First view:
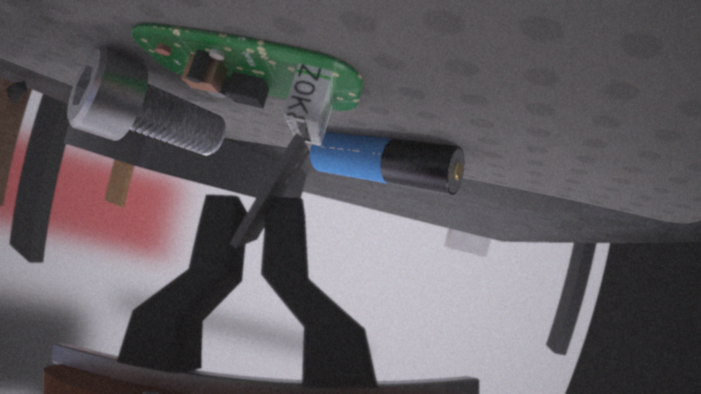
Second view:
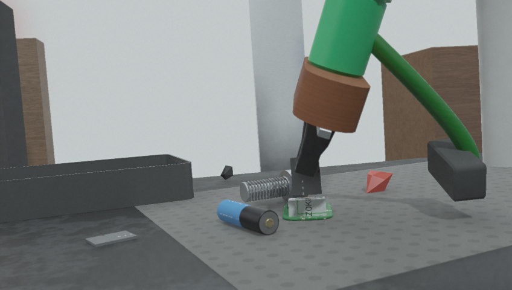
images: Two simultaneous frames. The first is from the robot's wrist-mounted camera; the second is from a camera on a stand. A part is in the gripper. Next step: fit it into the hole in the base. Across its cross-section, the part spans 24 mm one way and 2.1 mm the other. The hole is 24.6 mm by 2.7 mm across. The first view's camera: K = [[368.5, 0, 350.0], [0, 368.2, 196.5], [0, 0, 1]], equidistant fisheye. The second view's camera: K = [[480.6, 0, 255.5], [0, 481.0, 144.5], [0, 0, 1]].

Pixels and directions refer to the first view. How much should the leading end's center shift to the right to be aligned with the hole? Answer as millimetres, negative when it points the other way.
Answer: -1
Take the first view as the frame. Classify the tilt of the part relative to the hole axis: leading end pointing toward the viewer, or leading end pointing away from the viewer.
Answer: Toward
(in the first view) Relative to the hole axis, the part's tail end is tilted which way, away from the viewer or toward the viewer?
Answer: Away
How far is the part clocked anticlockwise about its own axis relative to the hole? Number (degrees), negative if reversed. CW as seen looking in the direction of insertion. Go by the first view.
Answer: 0
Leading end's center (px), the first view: [304, 143]
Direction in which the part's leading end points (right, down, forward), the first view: [0.52, -0.85, 0.04]
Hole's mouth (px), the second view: [306, 198]
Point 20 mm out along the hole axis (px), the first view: [285, 202]
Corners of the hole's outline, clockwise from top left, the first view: [295, 120], [306, 123], [311, 142], [303, 140]
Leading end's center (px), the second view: [307, 194]
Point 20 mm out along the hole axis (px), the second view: [305, 174]
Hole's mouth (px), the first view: [304, 132]
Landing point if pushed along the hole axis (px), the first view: [307, 132]
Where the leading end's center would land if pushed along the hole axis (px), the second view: [307, 198]
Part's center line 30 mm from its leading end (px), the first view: [248, 235]
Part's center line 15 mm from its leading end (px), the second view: [305, 176]
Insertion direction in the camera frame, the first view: [0.25, -0.97, 0.06]
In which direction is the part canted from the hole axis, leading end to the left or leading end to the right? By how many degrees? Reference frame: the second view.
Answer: Right, 1°
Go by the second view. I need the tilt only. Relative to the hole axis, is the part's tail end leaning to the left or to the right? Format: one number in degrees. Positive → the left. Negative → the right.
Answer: 1
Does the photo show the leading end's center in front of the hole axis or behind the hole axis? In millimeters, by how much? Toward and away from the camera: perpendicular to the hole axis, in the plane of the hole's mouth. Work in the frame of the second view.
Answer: In front, 1 mm
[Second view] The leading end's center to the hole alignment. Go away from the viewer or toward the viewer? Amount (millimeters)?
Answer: Away, 1 mm
